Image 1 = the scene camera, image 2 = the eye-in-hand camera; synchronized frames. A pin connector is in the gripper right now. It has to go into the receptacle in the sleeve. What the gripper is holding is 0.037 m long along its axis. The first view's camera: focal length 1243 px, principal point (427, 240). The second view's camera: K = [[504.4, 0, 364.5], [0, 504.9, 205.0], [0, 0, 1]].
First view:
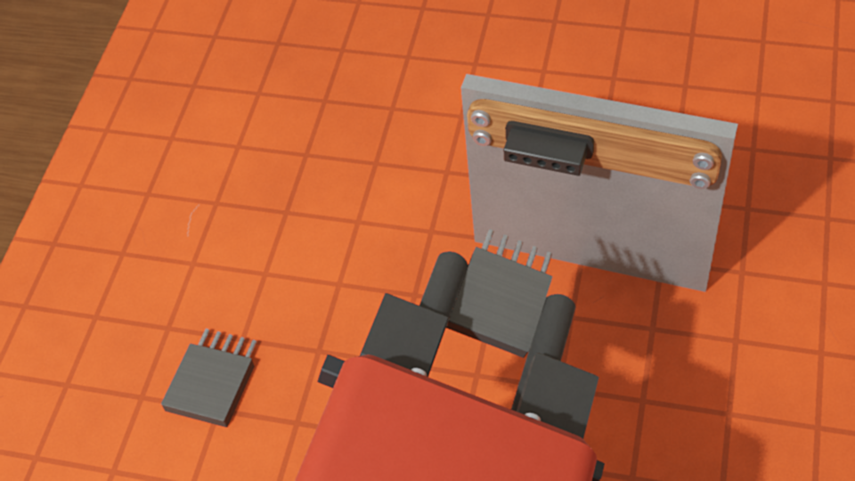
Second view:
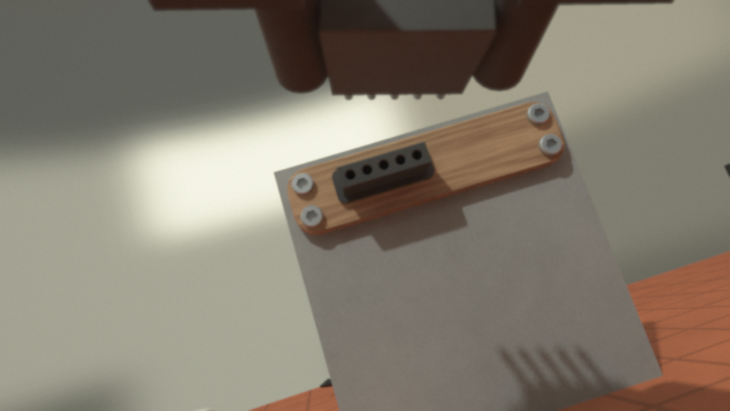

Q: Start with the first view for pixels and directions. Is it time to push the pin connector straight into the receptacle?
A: Not yet. Swing the pin connector's rear end 5° toward the viewer, pivoting on its tip. Roll it 17° anticlockwise, as seen from its rear end. Move the pin connector 1.7 mm to the left and 5.1 mm away from the viewer. Then guide it straight in.
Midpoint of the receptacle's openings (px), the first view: (541, 163)
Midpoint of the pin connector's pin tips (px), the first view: (520, 242)
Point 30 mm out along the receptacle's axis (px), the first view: (517, 232)
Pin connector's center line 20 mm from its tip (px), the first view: (502, 294)
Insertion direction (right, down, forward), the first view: [0.31, -0.79, 0.52]
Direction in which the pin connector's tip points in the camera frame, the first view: [0.32, -0.83, 0.45]
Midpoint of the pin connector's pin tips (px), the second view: (394, 95)
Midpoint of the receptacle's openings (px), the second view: (384, 164)
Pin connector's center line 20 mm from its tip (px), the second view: (400, 58)
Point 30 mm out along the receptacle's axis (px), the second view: (388, 128)
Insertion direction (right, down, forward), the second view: [0.01, 0.20, 0.98]
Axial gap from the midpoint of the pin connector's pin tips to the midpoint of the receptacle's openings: 36.7 mm
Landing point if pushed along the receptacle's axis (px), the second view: (388, 147)
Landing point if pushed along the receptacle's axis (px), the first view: (549, 156)
